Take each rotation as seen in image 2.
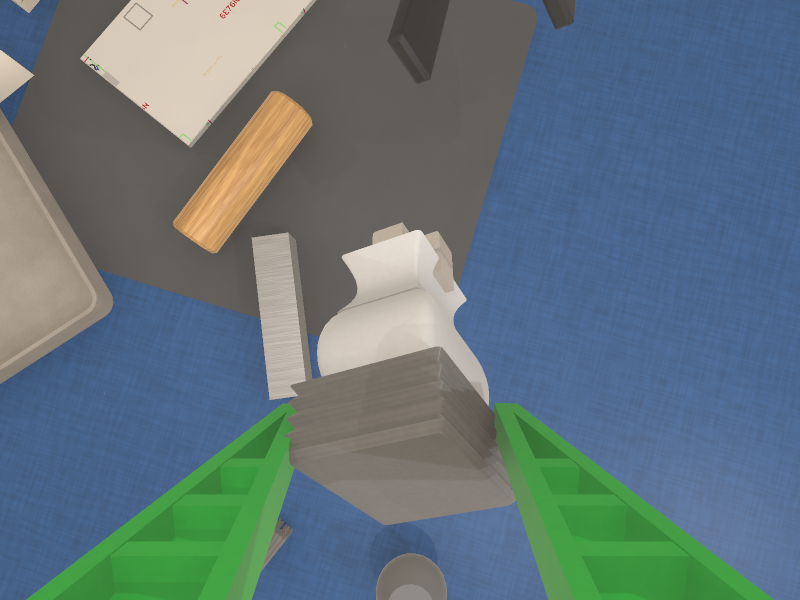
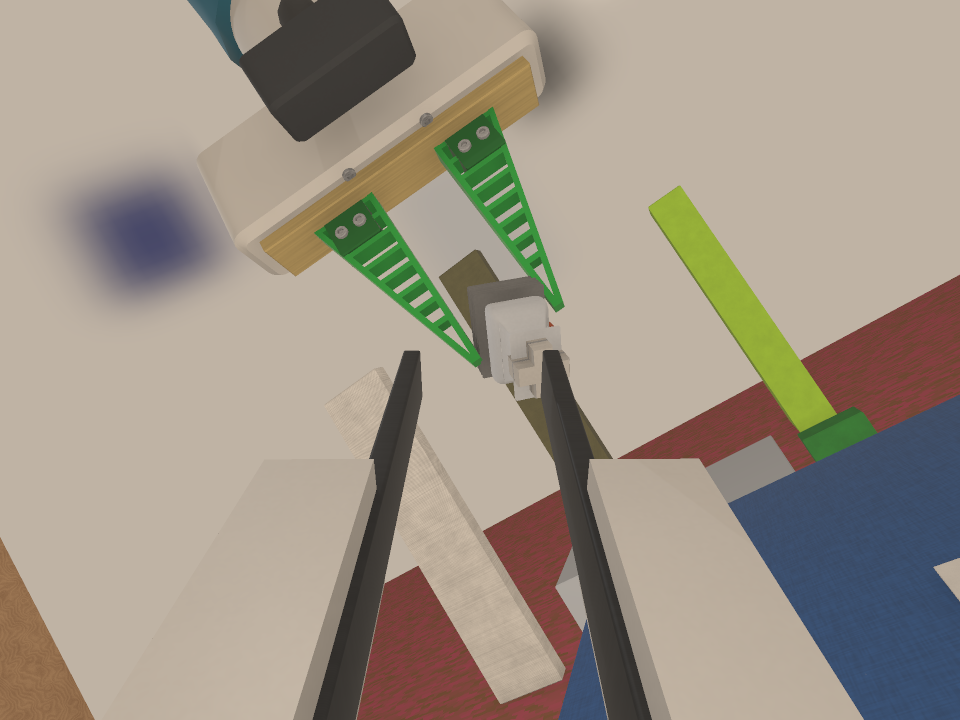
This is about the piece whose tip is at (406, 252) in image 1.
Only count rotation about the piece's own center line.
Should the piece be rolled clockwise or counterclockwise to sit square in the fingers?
counterclockwise

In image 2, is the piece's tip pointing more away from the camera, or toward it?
toward

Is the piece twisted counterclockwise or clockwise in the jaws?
clockwise
